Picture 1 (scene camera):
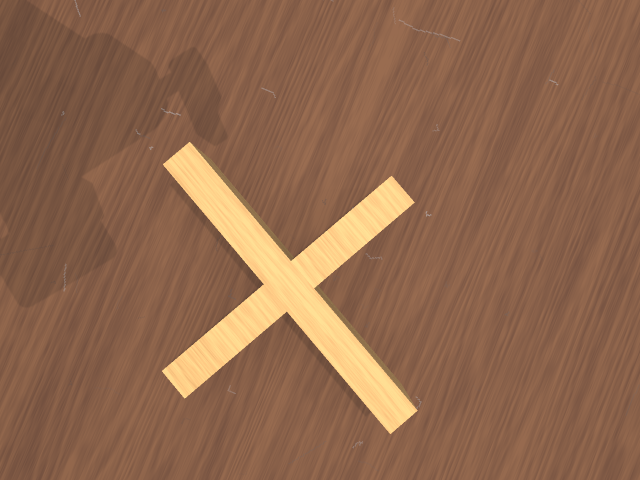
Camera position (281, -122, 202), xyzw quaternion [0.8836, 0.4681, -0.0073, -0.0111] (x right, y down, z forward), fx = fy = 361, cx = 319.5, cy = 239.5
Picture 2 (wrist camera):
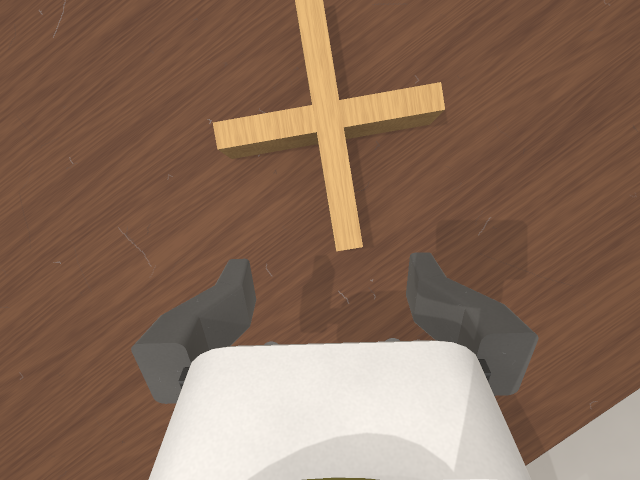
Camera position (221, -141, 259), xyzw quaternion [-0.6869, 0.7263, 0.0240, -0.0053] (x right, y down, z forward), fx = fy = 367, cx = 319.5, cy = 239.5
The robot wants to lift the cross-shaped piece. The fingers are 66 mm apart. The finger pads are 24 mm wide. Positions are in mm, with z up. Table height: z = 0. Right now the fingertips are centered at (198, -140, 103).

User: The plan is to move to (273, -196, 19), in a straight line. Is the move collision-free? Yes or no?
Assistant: No

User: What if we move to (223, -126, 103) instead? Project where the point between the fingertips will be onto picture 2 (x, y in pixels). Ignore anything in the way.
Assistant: (293, 223)

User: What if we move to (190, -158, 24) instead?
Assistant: (358, 272)

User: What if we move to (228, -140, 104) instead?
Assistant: (326, 207)

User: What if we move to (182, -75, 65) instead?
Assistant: (209, 304)

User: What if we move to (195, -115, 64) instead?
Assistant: (283, 275)

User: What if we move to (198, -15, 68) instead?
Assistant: (95, 281)

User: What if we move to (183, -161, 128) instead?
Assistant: (390, 327)

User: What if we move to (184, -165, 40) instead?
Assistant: (372, 284)
